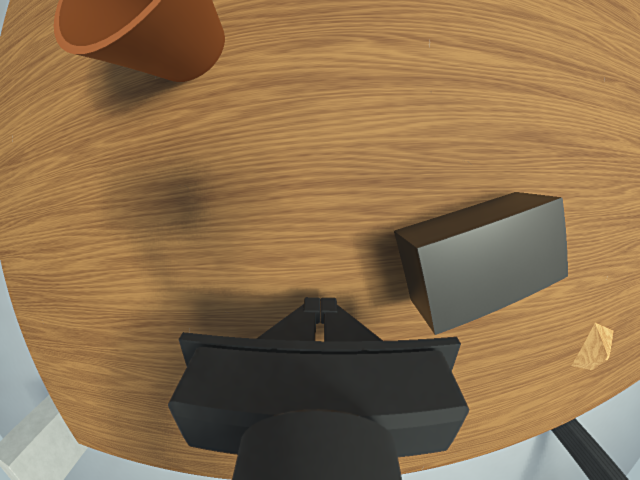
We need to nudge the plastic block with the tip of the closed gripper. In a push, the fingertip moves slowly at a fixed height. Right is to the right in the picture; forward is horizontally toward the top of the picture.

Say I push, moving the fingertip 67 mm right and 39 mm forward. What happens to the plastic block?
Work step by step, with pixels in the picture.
The push goes from [320, 303] to [444, 233].
In the picture, it goes mostly right.
The center of mass is at [484, 253]. Projected to the push's height, it's at [480, 251].
The push's line passes above the center of mass.
Pushing right, above the center of mass, turns it clockwise.
Answer: It slides, and turns clockwise by about 15° (seen from above).
